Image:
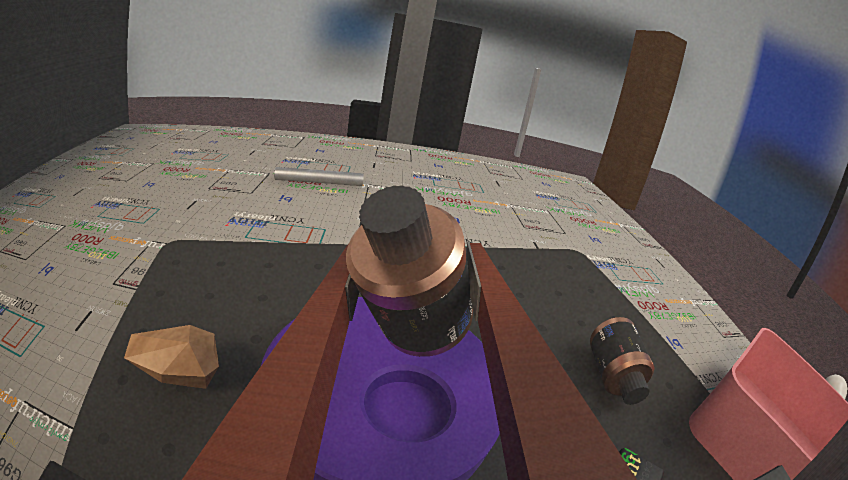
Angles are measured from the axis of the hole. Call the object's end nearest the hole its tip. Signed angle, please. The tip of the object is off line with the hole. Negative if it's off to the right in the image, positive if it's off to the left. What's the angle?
-15°
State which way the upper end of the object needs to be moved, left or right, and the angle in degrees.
Right, 15 degrees
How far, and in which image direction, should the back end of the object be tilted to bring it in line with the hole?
15° to the right
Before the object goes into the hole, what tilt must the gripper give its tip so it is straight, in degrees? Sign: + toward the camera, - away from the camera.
+23°
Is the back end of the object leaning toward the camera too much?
Yes
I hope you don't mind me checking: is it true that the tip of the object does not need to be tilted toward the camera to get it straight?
No
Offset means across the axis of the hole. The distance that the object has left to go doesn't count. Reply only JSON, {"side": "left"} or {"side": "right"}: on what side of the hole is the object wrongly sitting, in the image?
{"side": "left"}
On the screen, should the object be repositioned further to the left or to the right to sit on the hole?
It should be repositioned further to the right.
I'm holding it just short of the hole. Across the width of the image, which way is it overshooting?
To the left.
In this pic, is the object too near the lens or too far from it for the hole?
Too far
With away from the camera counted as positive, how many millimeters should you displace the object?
-3.4 mm
